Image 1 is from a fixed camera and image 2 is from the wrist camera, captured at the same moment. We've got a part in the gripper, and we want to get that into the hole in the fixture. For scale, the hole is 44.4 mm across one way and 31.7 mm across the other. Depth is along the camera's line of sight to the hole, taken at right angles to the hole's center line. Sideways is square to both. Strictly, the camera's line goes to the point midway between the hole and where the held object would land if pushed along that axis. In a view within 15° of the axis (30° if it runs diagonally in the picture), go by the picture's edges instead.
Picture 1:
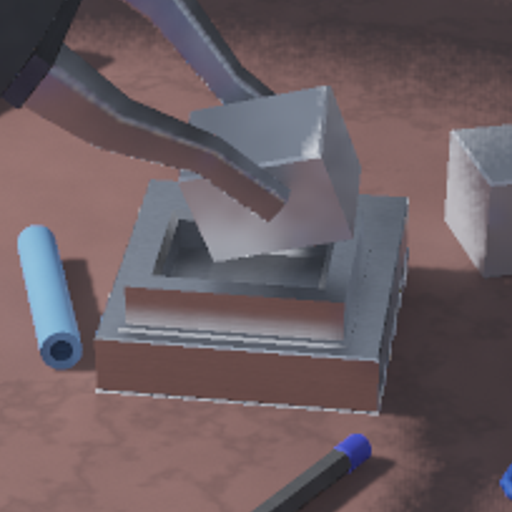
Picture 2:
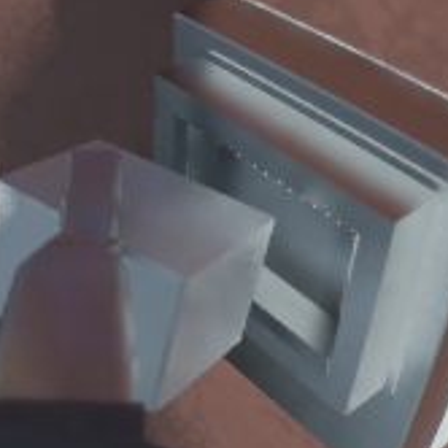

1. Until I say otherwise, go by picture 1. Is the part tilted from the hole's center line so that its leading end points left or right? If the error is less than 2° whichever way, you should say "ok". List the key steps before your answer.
Leading end at (288, 216)
30 mm back along its center line: (255, 136)
If it were straight, that would be at (289, 118)
The difference has a component of 34.5 px left
At about 3.72 px/mm, that's 34.5 / 3.72 = 9.3 mm
Its tail end leans asin(9.3 / 30) = 18° that way, so its leading end points right
So: right
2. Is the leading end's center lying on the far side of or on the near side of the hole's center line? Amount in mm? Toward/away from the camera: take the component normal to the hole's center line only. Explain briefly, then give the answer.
Picture 1: leading end at (288, 216), hole at (246, 248)
Picture 2: leading end at (171, 237), hole at (251, 243)
Let g be the gap along the axis, d the offset away from picture 1's camera, and s the offset to the right in picture 1
s ≈ 11.8 mm
In picture 1 it looks 8.4 mm out along the axis: 0.85 g + 0.52 d - 0.01 s = 8.4
In picture 2 it looks -8.7 mm across the axis (down is positive): 0.73 d - 0.68 s = -8.7
Solving: g = 10.6 mm, d = -0.9 mm
So: near side, 0.9 mm
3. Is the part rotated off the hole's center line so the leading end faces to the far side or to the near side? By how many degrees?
far side, 12°
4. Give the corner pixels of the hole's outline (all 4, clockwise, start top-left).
(178, 213), (331, 224), (318, 284), (159, 272)
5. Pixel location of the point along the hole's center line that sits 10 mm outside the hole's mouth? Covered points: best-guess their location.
(246, 216)
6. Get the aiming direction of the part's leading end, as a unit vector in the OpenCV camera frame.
[0.32, 0.55, 0.77]
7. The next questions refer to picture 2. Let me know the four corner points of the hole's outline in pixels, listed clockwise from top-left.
(180, 126), (348, 238), (320, 364), (176, 247)
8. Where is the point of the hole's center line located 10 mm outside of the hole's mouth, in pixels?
(212, 264)
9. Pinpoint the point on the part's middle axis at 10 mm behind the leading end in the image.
(142, 254)
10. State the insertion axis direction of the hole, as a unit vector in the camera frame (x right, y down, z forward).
[0.83, -0.34, 0.45]
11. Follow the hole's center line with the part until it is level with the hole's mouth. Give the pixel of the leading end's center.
(211, 217)
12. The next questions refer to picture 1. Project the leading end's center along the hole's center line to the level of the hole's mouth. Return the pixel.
(288, 249)
